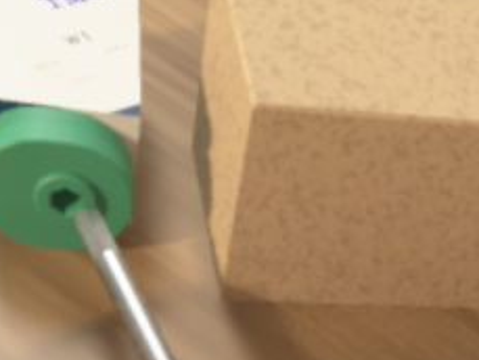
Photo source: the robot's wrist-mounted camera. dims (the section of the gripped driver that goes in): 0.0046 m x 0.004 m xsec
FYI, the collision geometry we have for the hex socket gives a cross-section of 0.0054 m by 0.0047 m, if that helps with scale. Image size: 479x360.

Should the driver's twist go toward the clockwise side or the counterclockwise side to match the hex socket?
clockwise
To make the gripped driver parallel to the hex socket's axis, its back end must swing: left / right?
left
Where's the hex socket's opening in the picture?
(65, 202)
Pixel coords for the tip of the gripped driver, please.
(86, 217)
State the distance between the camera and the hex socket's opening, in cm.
21.7 cm
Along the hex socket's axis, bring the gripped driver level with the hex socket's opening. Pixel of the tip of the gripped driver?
(86, 204)
